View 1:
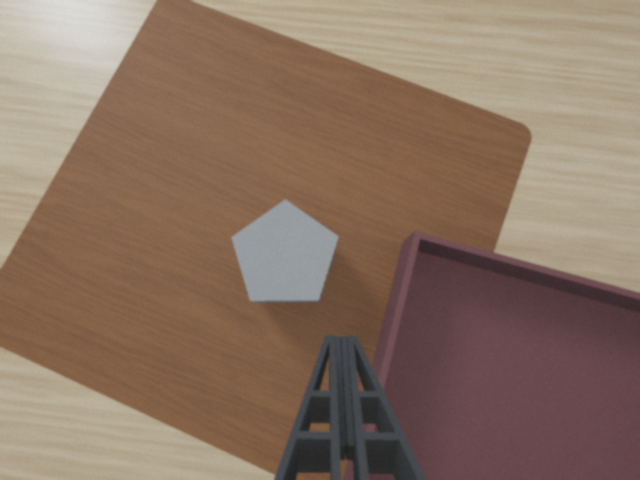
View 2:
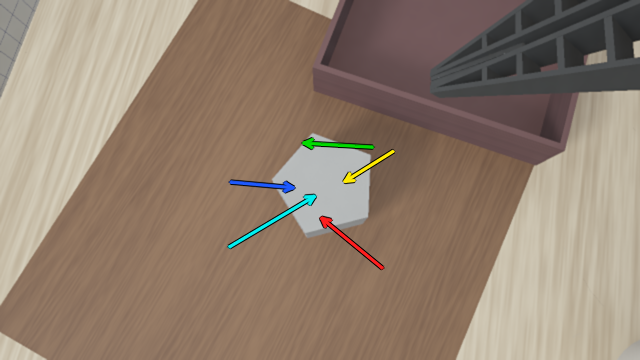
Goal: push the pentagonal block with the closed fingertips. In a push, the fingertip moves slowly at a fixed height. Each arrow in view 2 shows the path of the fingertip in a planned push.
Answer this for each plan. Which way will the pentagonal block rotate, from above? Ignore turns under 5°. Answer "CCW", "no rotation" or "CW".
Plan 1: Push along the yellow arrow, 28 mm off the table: no rotation
